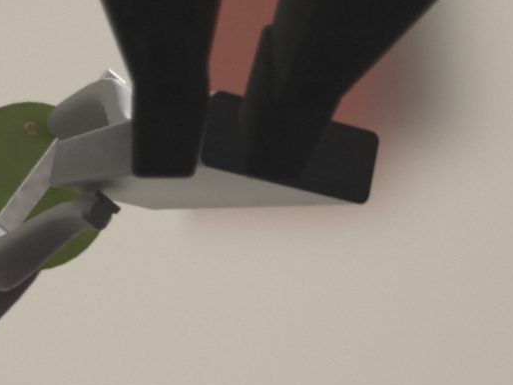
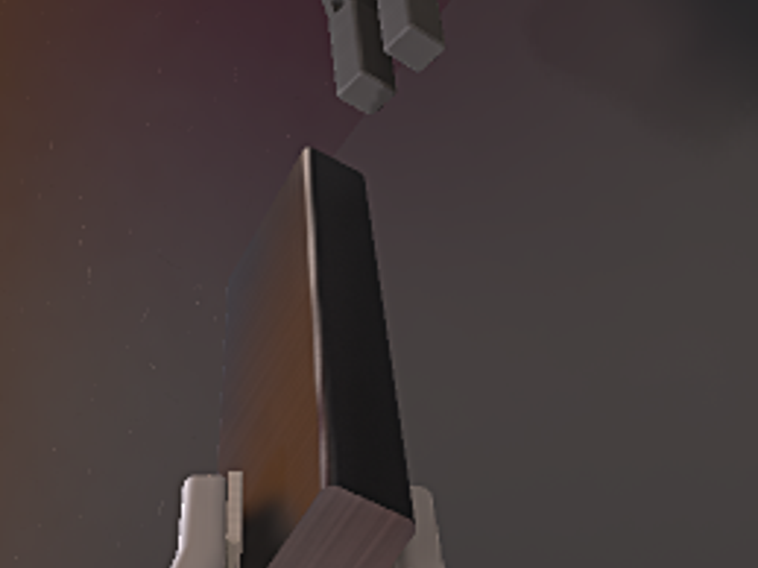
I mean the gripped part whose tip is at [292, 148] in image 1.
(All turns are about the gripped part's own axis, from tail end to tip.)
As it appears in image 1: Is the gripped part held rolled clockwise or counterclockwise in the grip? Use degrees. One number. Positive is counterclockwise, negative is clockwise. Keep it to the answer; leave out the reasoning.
25

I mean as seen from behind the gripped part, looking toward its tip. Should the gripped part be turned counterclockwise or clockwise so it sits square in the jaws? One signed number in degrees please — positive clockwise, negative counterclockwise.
-25

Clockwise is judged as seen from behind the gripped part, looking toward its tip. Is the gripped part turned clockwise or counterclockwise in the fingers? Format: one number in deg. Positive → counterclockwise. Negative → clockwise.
-25
